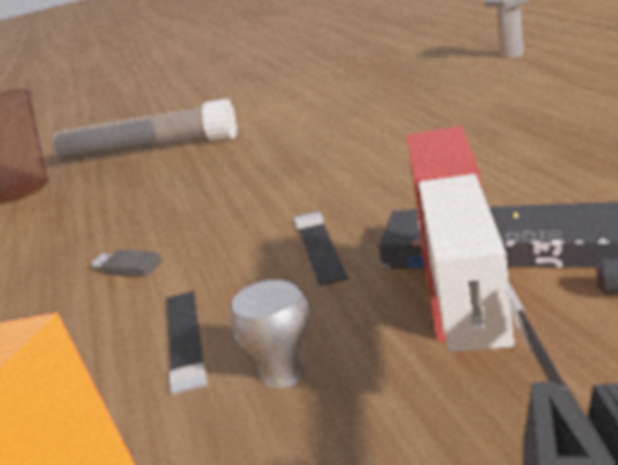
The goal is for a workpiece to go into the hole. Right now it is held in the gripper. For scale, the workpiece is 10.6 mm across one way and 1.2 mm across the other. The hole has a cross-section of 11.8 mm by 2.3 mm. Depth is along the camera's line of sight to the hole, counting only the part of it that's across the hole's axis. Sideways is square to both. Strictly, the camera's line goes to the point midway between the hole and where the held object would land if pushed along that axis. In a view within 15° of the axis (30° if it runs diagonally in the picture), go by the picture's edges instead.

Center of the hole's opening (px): [475, 304]
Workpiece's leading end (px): [513, 305]
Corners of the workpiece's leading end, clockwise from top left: [503, 285], [509, 284], [522, 324], [517, 326]
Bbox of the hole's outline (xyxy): [467, 280, 483, 327]
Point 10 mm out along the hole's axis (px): [482, 330]
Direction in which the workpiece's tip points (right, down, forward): [0.06, -0.35, 0.94]
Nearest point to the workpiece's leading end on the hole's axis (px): [476, 308]
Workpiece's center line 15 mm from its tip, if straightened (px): [528, 347]
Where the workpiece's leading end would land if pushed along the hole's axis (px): [511, 301]
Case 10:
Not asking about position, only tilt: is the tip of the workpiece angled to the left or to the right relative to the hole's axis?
Left
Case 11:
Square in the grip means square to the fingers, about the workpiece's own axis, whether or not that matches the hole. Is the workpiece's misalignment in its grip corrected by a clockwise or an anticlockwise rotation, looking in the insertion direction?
Clockwise
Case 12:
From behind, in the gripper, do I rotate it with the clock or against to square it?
with
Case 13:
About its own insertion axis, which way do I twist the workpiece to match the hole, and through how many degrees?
Clockwise, through 10.2 degrees.
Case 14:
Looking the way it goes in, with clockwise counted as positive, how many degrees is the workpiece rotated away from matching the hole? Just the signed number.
-10.2
